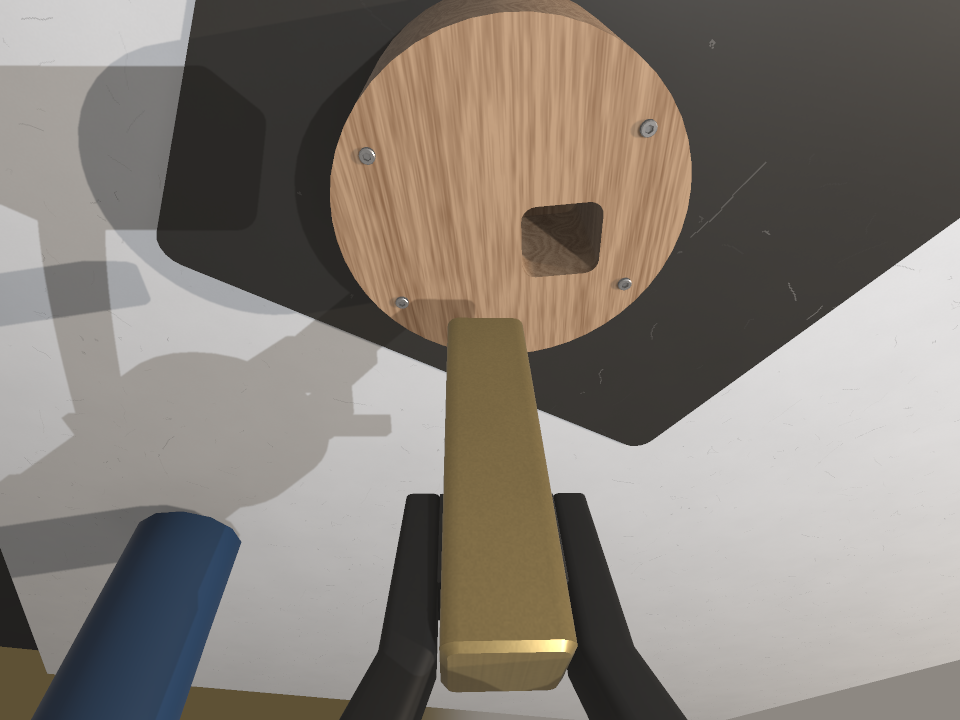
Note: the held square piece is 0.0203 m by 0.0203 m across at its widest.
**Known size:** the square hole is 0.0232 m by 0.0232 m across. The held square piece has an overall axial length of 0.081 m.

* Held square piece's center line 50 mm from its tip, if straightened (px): [492, 506]
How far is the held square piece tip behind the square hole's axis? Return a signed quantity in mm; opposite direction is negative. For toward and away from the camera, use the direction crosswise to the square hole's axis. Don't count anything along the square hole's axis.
13
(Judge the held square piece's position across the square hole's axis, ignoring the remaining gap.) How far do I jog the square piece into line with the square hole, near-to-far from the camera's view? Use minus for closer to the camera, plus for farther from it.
-13 mm
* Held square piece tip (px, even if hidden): [484, 344]
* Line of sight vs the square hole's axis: 32°
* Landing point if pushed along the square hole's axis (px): [481, 294]
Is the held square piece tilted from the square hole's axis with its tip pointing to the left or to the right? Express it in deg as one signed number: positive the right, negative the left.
-1
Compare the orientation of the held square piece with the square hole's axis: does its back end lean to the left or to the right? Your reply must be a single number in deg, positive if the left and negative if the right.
-1
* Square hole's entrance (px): [561, 241]
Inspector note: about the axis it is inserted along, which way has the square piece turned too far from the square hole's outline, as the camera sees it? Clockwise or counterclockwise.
clockwise
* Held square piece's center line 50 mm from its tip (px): [494, 499]
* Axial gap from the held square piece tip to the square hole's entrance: 24 mm
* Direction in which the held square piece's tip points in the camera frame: [-0.03, -0.65, 0.76]
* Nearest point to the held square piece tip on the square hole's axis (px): [575, 290]
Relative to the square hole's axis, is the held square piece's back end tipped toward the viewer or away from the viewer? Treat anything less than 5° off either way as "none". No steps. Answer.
none
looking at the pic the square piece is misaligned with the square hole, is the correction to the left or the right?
to the right
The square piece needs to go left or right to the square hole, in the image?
Right
